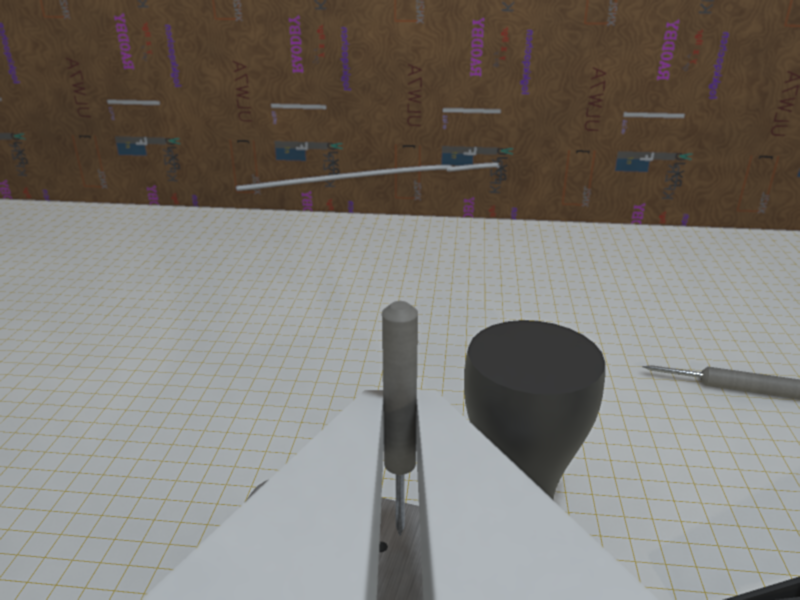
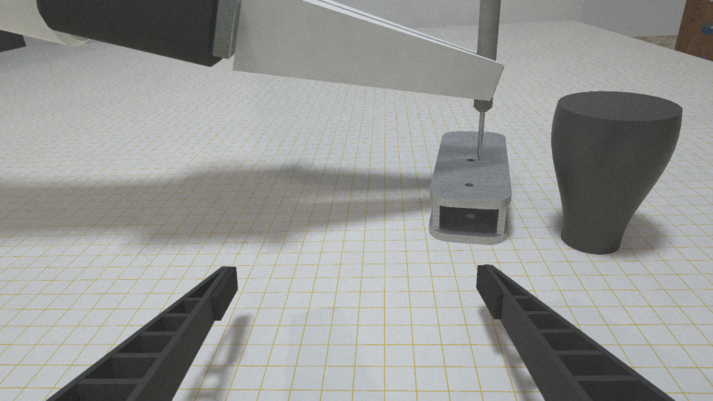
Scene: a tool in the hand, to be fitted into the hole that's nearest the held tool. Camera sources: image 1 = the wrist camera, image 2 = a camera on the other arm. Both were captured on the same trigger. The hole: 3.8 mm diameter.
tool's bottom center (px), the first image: x=400, y=535
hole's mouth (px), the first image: x=381, y=546
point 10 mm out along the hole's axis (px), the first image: x=380, y=521
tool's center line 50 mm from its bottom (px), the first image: x=400, y=392
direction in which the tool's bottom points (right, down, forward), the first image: [0.00, 0.88, 0.48]
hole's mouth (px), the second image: x=470, y=160
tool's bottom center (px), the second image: x=479, y=160
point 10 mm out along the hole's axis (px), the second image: x=472, y=141
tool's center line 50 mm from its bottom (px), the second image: x=486, y=55
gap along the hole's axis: 1.7 mm
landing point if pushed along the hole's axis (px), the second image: x=478, y=163
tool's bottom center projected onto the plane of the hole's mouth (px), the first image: x=400, y=539

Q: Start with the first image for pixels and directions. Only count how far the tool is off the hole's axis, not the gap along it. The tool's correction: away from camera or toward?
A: Toward the camera.

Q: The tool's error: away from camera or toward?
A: Away from the camera.

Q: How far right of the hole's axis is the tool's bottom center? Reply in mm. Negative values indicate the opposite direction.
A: 5.3

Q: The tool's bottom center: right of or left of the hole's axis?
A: right

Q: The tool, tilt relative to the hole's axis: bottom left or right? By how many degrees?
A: 0°
